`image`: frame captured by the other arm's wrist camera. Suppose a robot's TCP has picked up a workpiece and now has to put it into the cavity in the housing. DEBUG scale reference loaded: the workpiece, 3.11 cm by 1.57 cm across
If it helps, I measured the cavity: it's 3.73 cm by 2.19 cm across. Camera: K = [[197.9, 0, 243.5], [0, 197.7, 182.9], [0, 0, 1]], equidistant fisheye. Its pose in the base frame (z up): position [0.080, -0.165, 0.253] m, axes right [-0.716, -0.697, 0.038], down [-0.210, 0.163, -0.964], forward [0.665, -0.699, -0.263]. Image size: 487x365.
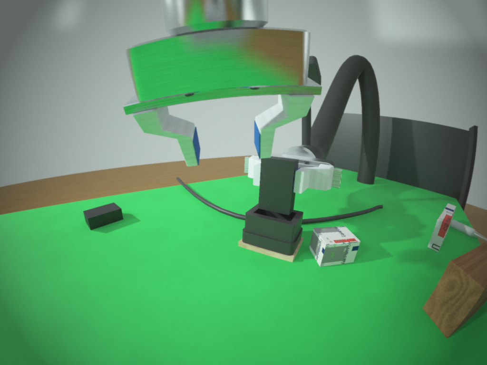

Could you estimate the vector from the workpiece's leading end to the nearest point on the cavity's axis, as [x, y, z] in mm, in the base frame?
[-0.7, 1.5, 0.0]
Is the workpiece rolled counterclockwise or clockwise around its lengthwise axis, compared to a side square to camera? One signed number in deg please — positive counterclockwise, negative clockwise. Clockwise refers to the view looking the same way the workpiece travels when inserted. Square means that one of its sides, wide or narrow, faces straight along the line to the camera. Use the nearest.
-17
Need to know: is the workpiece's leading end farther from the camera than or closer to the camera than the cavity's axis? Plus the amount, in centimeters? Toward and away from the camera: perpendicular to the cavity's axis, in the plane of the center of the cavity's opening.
Hard to tell from this view: somewhere between 0.50 cm closer and 0.60 cm farther. I'd look again from closer, or from another side.
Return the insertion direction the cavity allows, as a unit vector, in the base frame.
[0.00, 0.00, -1.00]
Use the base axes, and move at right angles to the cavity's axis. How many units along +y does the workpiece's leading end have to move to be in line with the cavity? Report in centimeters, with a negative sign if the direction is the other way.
+0.15
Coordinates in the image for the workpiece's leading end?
(276, 209)
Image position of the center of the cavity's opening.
(275, 212)
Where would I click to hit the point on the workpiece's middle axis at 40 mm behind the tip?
(279, 168)
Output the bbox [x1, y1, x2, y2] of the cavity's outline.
[253, 205, 296, 221]
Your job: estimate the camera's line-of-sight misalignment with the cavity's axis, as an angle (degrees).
67 degrees
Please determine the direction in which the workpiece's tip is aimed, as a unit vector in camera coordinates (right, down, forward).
[-0.03, 0.96, 0.26]
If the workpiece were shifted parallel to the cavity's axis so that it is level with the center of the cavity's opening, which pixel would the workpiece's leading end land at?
(275, 212)
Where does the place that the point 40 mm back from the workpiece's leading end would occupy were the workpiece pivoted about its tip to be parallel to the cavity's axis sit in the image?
(279, 168)
